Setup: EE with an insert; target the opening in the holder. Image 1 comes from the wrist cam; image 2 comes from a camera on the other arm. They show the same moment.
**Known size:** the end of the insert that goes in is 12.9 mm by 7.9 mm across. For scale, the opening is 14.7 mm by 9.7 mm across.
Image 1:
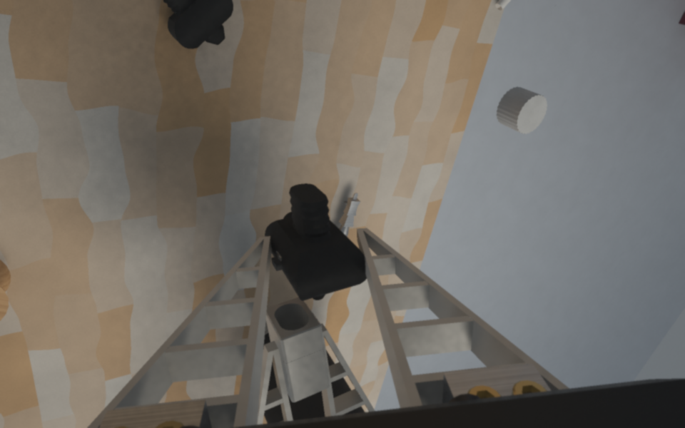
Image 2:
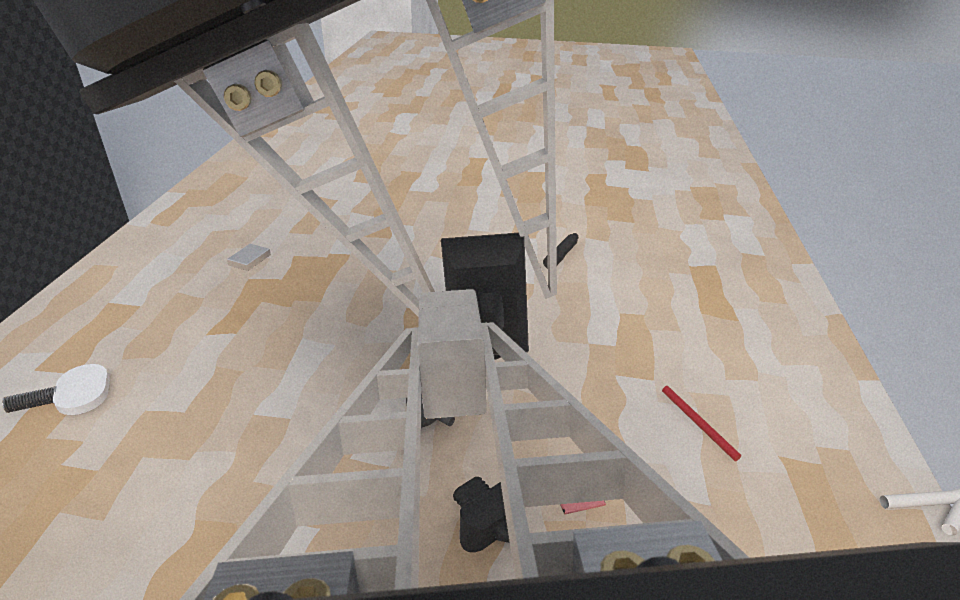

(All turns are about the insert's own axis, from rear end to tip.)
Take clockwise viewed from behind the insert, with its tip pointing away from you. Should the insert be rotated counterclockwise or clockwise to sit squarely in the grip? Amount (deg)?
18° clockwise

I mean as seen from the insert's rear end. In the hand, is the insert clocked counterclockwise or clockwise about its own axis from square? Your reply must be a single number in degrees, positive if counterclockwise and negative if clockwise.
18

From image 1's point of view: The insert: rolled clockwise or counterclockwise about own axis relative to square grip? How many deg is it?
18° counterclockwise
